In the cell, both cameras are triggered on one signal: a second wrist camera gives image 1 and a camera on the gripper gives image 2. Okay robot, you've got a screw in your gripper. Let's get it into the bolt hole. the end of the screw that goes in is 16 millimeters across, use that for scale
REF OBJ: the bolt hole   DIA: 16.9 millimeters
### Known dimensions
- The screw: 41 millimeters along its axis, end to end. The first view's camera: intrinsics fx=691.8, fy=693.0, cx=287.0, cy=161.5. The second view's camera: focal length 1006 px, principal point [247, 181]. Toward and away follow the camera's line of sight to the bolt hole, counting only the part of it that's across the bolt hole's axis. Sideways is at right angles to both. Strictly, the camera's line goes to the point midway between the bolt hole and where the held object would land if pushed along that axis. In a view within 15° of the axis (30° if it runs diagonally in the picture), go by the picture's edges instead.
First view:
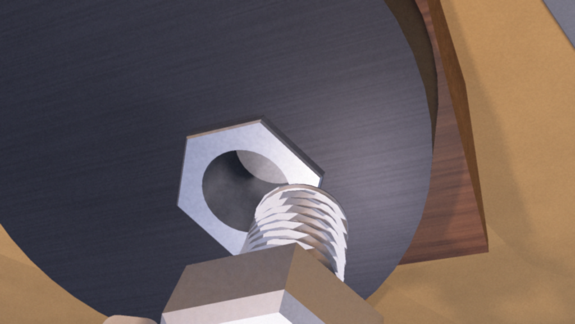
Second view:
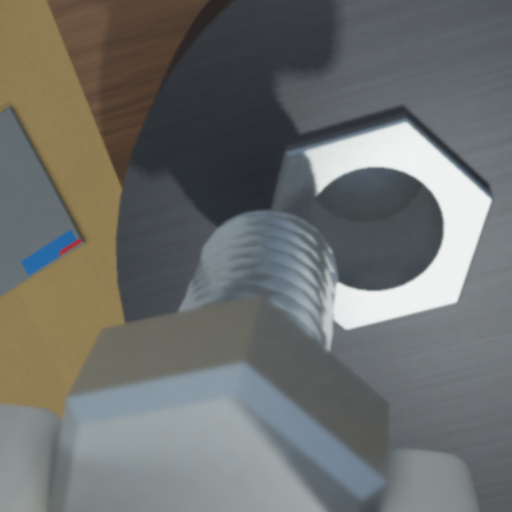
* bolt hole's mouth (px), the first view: [246, 192]
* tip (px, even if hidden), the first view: [301, 224]
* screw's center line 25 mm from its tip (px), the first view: [278, 316]
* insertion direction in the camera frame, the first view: [0.23, -0.42, 0.88]
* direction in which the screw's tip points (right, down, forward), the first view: [0.14, -0.41, 0.90]
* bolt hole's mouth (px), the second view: [374, 230]
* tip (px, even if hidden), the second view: [269, 269]
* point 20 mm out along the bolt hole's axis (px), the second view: [386, 314]
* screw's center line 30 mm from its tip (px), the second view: [226, 437]
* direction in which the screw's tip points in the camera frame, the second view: [0.14, -0.41, 0.90]
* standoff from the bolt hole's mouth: 9.7 mm
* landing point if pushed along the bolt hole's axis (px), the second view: [272, 232]
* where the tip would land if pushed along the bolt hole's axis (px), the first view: [313, 196]

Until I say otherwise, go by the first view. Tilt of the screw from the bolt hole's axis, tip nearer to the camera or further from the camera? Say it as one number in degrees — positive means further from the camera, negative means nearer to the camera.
+3

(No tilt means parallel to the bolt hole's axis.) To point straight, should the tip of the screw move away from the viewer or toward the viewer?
toward

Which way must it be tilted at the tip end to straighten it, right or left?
right

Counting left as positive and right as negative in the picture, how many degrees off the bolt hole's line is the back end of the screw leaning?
-4°

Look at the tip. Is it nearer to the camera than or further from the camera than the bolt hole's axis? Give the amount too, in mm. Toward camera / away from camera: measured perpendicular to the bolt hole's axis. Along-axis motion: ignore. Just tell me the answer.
nearer, 5.7 mm

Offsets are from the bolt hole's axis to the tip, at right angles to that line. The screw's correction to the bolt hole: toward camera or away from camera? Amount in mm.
Away from camera, 5.7 mm.
